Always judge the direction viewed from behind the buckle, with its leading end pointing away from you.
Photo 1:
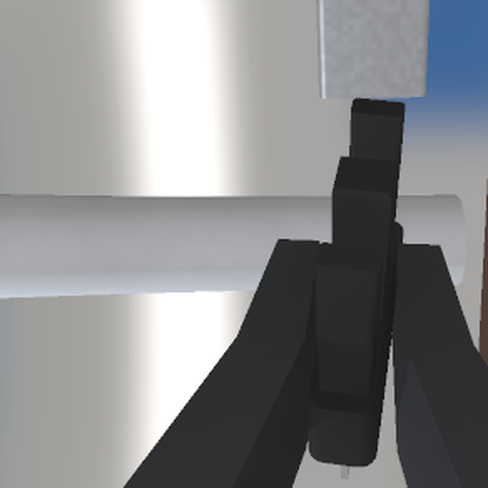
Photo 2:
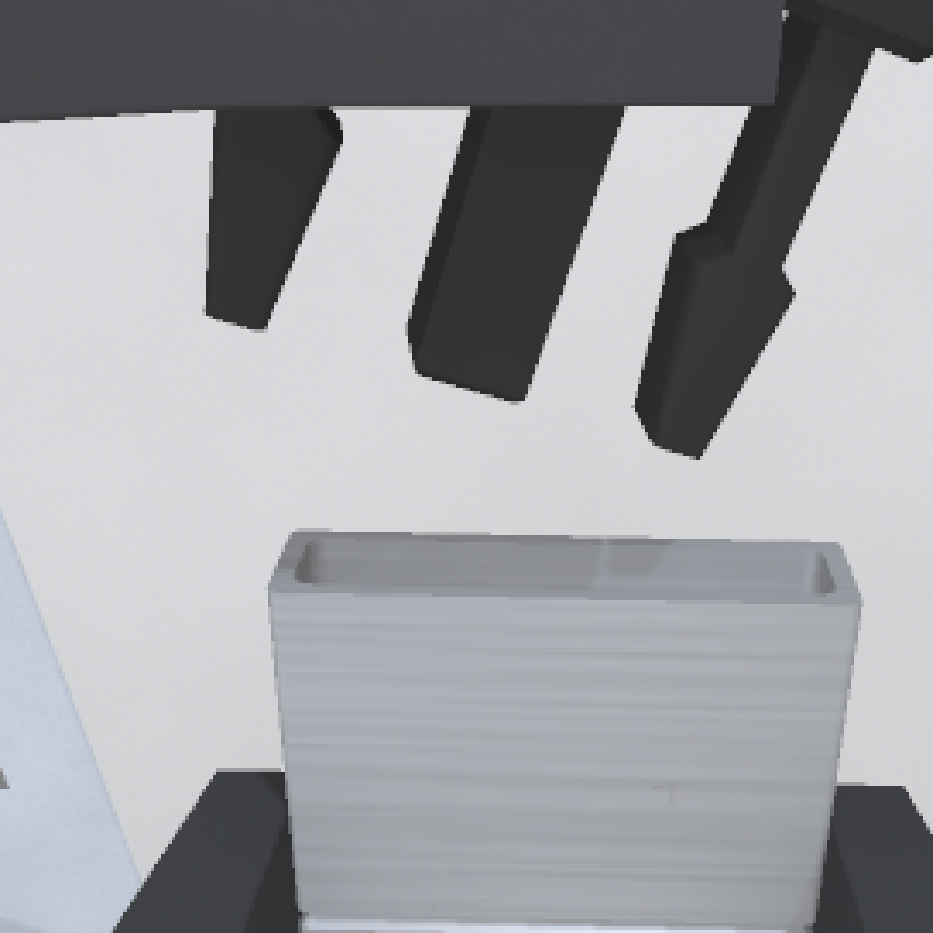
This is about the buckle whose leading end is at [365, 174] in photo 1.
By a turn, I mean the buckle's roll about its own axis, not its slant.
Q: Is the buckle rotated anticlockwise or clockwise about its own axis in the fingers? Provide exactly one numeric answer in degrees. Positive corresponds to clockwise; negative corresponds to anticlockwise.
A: -6
